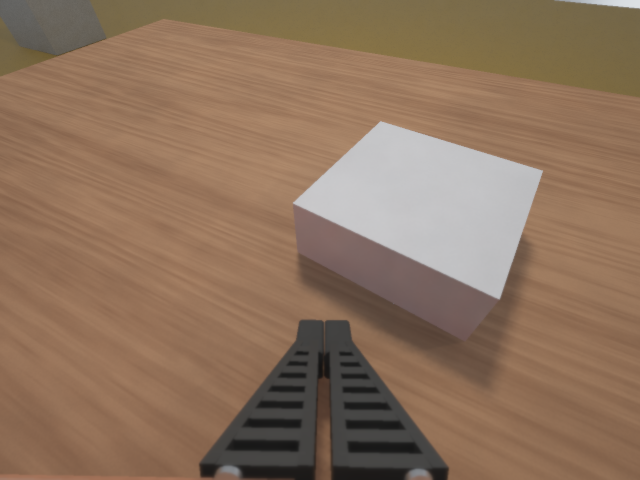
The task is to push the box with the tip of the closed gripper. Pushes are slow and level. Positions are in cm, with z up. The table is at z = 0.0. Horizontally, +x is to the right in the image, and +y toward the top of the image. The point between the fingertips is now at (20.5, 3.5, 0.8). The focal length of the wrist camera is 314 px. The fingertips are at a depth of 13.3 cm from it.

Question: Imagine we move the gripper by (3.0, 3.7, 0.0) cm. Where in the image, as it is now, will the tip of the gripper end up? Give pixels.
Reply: (383, 261)

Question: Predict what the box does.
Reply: It slides along with almost no turn.
